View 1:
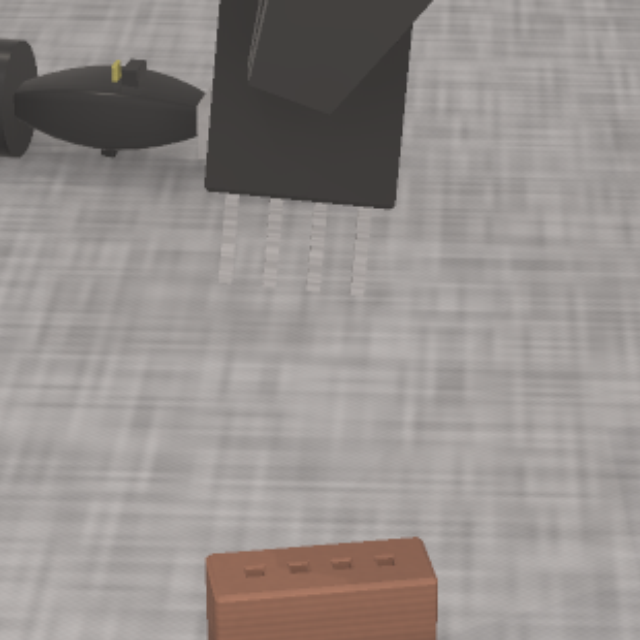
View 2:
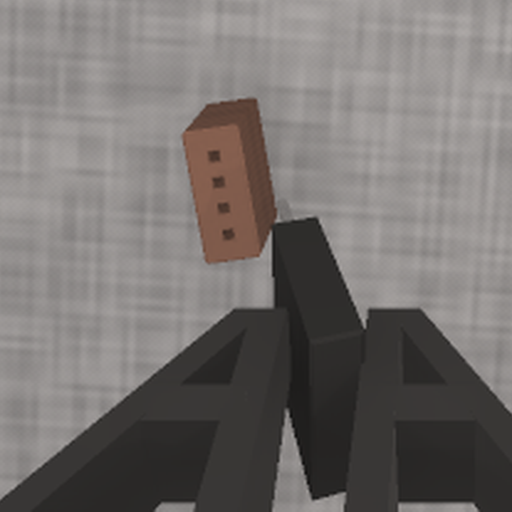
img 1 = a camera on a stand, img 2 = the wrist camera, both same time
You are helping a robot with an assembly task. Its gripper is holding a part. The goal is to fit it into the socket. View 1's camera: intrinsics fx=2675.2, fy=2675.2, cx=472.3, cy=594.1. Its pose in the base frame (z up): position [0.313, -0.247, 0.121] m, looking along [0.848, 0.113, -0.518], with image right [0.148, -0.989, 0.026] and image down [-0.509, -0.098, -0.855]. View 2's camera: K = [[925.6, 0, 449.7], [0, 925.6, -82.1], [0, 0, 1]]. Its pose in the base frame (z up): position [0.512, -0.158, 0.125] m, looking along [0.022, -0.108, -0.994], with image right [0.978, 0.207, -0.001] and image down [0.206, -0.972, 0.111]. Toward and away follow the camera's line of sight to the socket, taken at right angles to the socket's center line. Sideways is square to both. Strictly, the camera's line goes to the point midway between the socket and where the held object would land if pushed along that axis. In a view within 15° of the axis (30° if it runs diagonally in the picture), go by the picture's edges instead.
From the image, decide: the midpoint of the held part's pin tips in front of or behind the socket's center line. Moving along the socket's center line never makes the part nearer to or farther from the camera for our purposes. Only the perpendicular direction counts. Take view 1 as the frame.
behind
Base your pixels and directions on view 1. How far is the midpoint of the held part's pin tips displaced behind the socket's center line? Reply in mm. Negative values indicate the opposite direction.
11.3
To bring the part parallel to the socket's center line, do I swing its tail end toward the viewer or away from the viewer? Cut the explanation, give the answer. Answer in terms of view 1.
toward
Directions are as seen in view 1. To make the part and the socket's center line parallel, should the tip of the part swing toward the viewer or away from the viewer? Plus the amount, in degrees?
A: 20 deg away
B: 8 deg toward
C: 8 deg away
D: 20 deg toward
A
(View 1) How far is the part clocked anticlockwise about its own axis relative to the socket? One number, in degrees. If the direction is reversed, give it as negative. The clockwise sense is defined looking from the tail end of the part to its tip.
-8
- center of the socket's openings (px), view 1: (321, 565)
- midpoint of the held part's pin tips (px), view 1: (290, 289)
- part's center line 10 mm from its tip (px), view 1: (302, 162)
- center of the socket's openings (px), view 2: (220, 196)
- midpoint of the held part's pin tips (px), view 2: (282, 249)
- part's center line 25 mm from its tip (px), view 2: (336, 411)
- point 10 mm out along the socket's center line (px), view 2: (199, 231)
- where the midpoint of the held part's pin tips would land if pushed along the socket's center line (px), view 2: (309, 179)
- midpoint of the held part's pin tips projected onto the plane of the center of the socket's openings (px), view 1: (293, 496)
